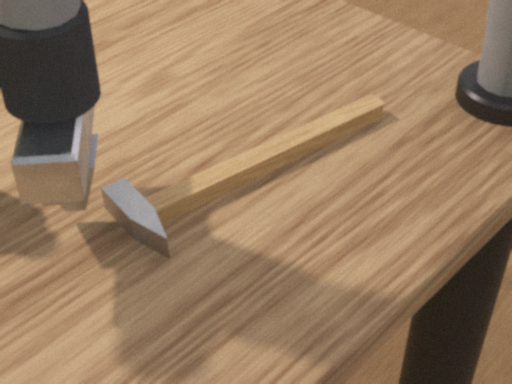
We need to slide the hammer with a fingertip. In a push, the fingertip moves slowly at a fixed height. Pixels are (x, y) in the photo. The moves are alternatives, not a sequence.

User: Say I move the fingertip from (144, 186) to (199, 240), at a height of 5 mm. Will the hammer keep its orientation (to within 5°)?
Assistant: No

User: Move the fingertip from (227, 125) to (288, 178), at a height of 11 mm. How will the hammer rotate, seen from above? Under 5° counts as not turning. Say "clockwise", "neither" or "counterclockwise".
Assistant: clockwise

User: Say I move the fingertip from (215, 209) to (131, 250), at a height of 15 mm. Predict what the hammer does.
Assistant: It slides, and turns clockwise by about 30° (seen from above).
